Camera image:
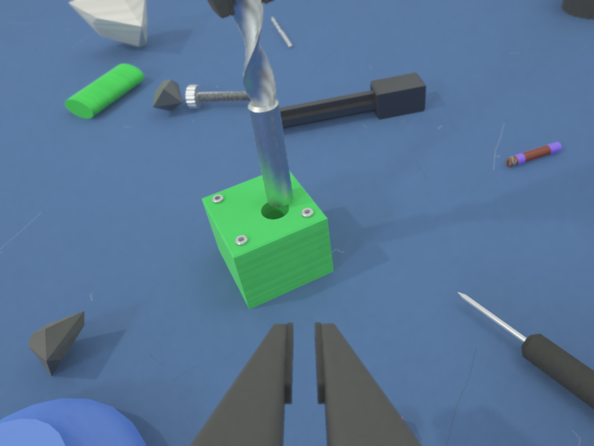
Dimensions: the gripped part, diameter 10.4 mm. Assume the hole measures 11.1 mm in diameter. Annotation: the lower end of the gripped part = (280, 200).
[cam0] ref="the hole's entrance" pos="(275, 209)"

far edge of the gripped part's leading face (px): (279, 193)
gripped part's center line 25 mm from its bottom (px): (270, 146)
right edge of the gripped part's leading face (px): (291, 198)
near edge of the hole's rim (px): (276, 219)
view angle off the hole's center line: 49°
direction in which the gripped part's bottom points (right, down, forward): [0.12, 0.74, 0.66]
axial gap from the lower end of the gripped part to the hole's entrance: 0.3 mm
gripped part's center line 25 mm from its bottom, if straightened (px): (270, 147)
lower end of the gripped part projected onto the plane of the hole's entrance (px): (280, 200)
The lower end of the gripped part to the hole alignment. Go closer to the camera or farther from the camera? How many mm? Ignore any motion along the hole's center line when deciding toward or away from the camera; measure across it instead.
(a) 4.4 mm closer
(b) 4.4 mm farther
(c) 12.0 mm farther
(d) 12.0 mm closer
a
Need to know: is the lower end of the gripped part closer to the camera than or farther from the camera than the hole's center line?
farther
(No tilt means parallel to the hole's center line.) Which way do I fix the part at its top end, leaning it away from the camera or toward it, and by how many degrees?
Toward the camera, 2°
